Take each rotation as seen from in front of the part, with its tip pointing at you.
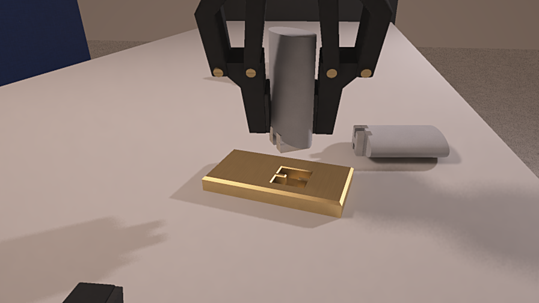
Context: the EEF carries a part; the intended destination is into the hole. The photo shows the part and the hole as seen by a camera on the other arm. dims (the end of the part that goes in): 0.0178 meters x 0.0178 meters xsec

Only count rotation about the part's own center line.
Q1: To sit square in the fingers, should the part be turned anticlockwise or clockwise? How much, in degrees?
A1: 24° anticlockwise

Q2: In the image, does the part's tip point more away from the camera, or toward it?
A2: Away
